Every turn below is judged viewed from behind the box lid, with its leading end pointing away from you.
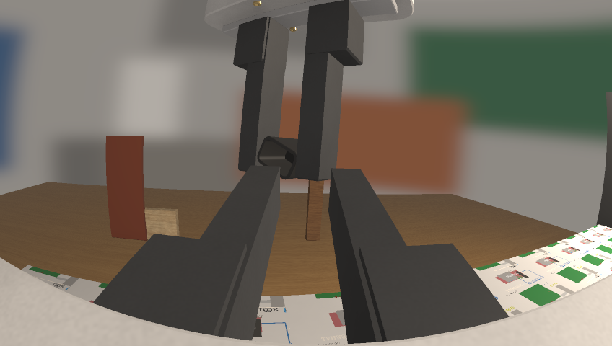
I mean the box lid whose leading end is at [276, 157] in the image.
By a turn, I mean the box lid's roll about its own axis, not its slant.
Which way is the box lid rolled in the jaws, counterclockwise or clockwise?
counterclockwise
